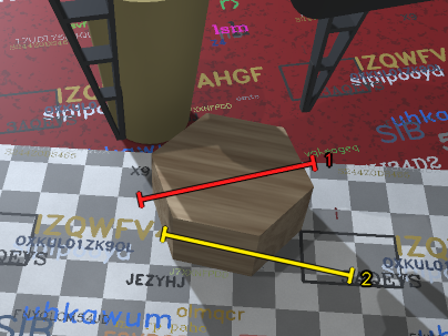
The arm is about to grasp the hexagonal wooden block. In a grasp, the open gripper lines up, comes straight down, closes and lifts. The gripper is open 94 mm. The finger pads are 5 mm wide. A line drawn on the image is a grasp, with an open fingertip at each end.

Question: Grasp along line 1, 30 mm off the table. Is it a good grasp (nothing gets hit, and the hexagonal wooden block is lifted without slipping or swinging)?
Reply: Yes.
